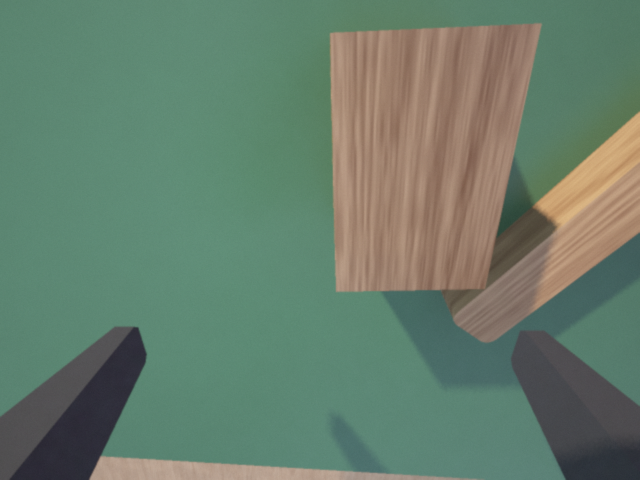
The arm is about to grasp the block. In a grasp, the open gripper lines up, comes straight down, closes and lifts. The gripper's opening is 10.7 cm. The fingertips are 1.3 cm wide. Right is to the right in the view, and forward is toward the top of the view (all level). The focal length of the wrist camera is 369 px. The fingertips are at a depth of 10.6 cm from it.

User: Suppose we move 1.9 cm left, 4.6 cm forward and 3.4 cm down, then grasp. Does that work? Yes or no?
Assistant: No
